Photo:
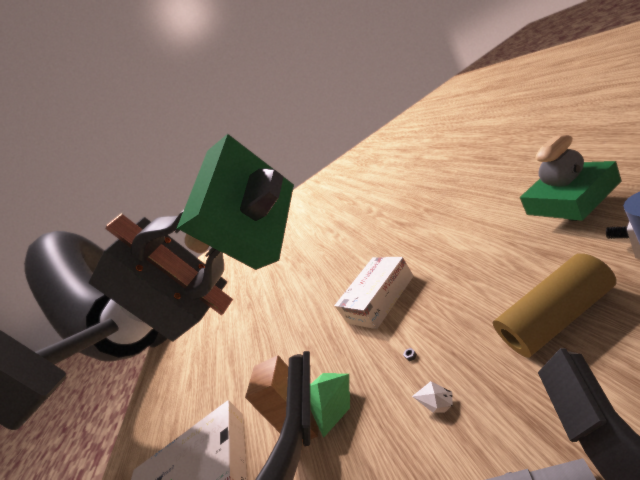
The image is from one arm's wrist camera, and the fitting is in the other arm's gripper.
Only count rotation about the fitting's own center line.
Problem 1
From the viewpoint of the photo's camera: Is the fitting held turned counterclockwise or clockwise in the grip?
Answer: counterclockwise

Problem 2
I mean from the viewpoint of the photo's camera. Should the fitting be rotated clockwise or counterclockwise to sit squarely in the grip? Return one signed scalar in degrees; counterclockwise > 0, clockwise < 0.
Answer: -20
